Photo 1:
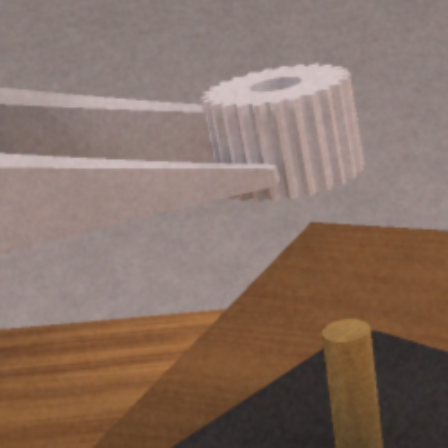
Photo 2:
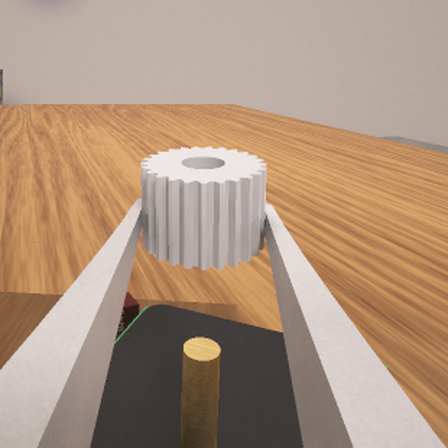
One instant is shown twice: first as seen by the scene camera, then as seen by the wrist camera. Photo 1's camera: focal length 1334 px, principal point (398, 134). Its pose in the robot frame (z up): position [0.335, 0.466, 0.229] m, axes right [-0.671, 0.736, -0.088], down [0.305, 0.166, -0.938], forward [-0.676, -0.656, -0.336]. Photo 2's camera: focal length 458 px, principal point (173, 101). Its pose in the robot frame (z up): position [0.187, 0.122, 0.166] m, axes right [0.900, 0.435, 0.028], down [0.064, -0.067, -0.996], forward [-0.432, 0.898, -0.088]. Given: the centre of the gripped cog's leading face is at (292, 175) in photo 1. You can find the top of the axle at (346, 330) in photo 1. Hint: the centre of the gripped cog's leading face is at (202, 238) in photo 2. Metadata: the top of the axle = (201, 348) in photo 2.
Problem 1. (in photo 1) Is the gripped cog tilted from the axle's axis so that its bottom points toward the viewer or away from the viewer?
Toward
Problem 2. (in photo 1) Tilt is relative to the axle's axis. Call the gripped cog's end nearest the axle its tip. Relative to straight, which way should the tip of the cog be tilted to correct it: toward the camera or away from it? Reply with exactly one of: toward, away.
away
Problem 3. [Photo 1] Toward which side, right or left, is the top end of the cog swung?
left
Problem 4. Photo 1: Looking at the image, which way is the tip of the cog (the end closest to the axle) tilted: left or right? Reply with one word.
right
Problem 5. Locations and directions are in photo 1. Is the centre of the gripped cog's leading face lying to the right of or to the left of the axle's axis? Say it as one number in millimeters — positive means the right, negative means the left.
-9
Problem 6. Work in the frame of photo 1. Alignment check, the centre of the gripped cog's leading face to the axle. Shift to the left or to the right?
Right
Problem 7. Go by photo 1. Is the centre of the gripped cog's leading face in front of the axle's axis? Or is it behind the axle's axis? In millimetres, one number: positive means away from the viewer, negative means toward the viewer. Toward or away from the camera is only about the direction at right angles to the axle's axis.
+5
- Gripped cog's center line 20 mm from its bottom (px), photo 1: (277, 95)
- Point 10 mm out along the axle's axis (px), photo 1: (342, 293)
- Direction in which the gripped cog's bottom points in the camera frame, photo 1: [0.15, 0.95, 0.28]
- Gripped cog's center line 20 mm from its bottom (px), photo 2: (203, 171)
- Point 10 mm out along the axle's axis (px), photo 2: (202, 318)
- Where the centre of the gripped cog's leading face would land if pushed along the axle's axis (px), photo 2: (198, 369)
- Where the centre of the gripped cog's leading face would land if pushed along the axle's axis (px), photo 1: (310, 324)
